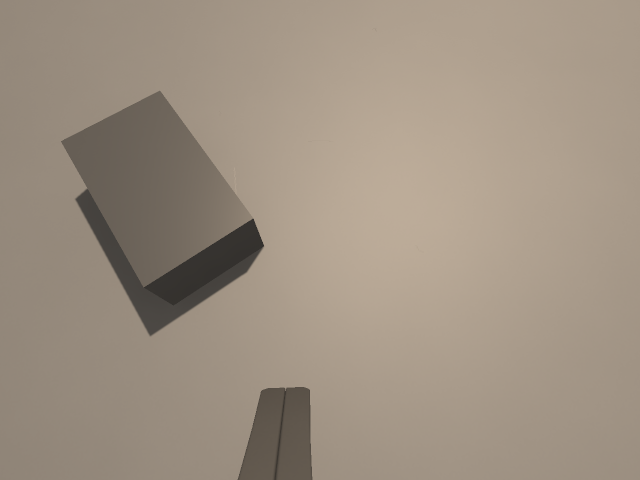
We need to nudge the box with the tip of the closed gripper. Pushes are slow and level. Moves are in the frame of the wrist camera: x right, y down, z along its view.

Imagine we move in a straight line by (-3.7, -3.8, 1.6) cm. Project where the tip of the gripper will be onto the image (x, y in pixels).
(173, 252)

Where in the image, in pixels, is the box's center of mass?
(166, 195)

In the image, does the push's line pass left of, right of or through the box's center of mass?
Left of it

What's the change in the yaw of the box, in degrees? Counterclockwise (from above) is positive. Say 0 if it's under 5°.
-10
